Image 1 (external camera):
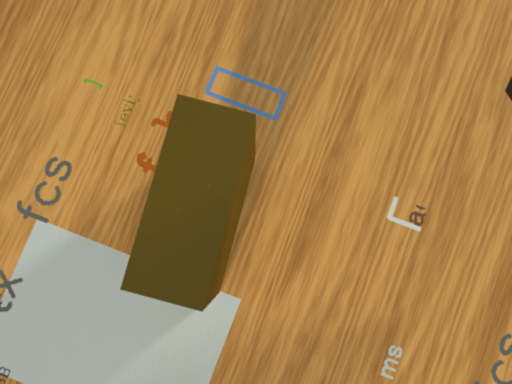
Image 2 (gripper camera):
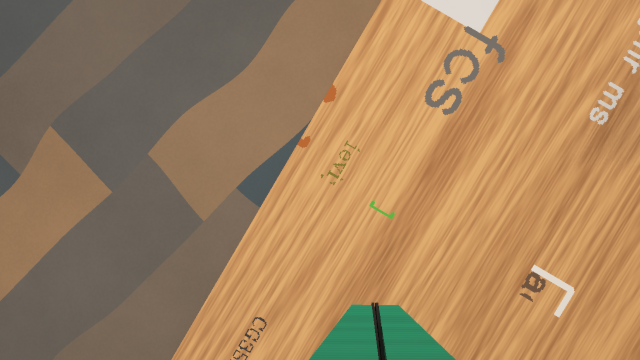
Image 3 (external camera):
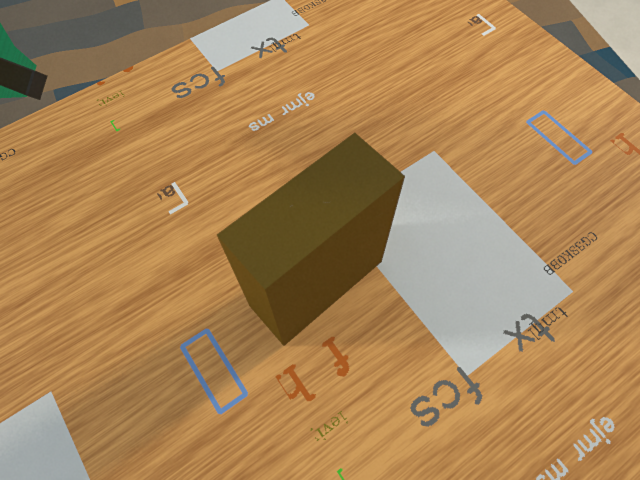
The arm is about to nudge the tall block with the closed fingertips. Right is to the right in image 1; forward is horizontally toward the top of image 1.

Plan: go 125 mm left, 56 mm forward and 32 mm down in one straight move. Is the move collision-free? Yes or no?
Yes
